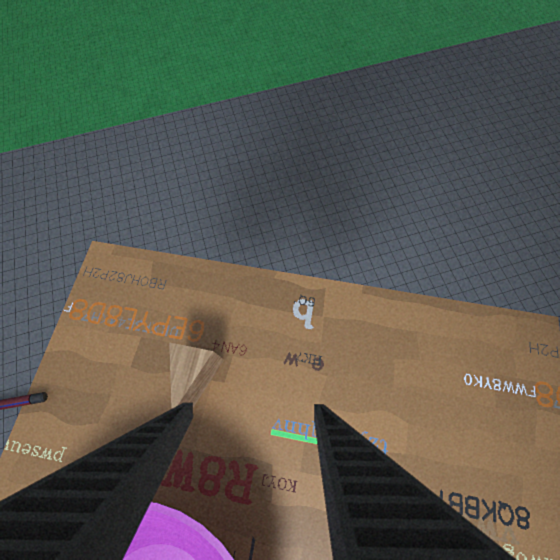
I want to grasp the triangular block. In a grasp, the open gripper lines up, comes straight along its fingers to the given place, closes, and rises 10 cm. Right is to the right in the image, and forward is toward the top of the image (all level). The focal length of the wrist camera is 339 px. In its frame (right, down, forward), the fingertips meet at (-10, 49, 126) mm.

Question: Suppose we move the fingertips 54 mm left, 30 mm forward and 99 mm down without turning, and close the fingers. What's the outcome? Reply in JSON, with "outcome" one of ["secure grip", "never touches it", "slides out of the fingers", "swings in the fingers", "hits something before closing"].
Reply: {"outcome": "secure grip"}

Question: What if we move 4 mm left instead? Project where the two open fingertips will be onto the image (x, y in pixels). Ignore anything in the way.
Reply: (183, 409) and (303, 411)

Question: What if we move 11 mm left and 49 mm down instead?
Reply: (197, 409) and (285, 410)

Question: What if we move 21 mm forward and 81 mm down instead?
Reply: (230, 372) and (302, 373)

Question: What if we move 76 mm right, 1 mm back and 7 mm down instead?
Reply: (392, 411) and (510, 413)
